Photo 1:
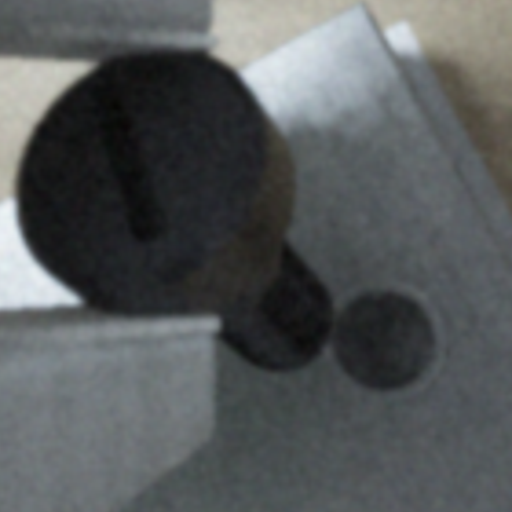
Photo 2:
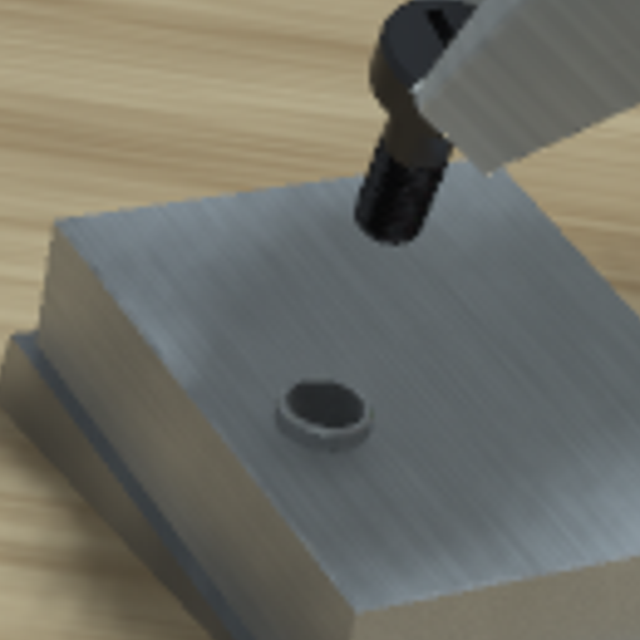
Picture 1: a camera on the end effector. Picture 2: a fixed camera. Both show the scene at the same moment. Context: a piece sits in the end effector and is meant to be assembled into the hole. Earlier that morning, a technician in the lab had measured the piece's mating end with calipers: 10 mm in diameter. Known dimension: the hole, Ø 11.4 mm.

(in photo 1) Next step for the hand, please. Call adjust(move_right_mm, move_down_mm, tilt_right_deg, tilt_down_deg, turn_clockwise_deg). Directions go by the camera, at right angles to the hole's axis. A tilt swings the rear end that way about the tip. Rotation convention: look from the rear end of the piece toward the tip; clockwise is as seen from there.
adjust(3.0, 0.2, 3, 16, 0)
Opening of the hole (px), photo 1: [382, 339]
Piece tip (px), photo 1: [283, 322]
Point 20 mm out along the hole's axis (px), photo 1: [344, 330]
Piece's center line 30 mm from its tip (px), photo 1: [148, 181]
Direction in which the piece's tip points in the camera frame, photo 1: [0.46, 0.42, 0.78]
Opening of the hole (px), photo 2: [325, 404]
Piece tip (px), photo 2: [387, 219]
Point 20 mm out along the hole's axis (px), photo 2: [351, 286]
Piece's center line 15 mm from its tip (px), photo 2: [416, 144]
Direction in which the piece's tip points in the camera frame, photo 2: [-0.22, 0.50, 0.84]
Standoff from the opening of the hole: 31.4 mm
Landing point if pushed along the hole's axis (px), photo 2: [346, 406]
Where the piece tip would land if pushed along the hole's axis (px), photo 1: [356, 339]
